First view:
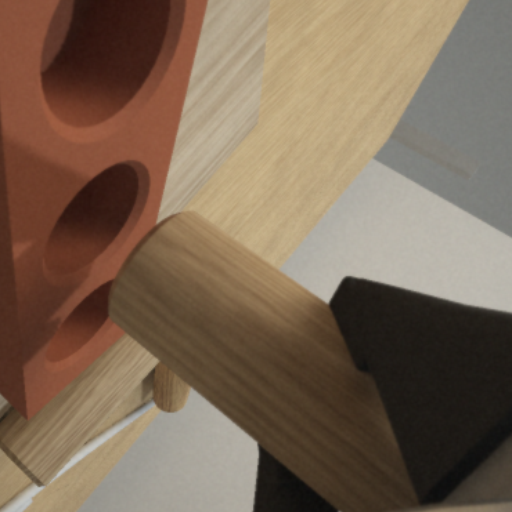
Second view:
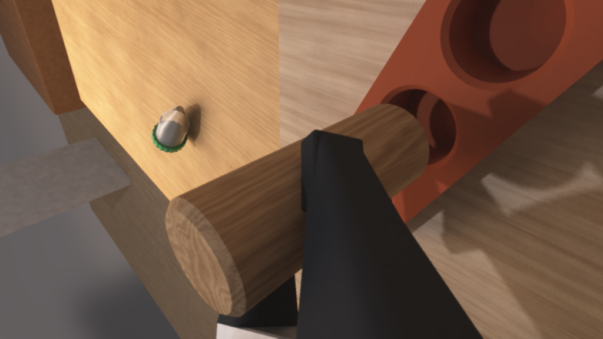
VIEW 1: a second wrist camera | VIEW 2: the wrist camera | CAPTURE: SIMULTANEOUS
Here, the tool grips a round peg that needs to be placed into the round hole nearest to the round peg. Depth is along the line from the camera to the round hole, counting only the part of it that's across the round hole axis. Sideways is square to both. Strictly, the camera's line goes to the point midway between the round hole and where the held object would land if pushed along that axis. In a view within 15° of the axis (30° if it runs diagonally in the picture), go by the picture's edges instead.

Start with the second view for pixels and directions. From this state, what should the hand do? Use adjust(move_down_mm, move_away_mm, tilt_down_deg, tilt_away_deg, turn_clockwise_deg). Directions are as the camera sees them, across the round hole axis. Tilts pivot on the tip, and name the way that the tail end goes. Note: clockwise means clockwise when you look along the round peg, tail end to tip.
adjust(-0.1, -0.3, 0, 0, 0)
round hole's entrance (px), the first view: [100, 226]
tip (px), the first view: [149, 262]
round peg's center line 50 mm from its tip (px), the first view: [346, 412]
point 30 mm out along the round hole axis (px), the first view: [202, 303]
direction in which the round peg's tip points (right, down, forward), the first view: [-0.76, -0.57, 0.30]
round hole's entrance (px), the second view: [413, 130]
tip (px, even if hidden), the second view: [391, 143]
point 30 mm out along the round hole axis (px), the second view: [367, 157]
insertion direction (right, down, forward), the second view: [0.71, -0.38, 0.60]
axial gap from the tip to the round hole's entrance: 15 mm
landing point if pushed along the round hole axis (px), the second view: [413, 130]
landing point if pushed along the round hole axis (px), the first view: [100, 225]
